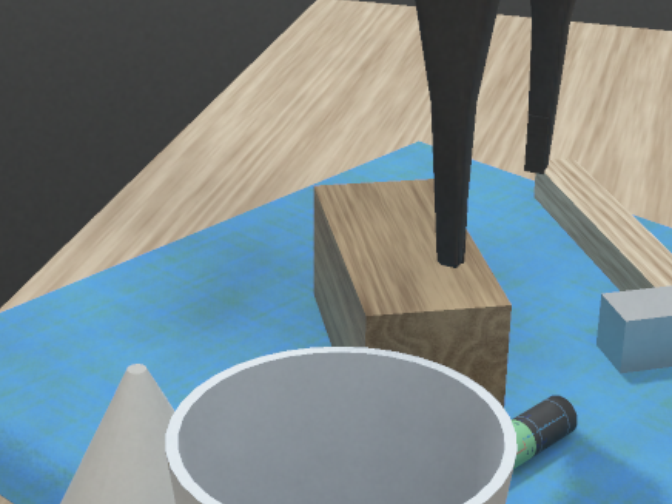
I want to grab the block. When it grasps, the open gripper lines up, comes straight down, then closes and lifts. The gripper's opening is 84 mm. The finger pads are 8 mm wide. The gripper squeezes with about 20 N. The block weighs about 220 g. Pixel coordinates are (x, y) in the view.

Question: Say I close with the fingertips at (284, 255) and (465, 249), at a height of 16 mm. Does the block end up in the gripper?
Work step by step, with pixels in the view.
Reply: Way in: clear.
The fingers overlap it by 37 mm from their tips.
They meet a corner or a slope.
That's too steep for friction to hold.
Answer: No.
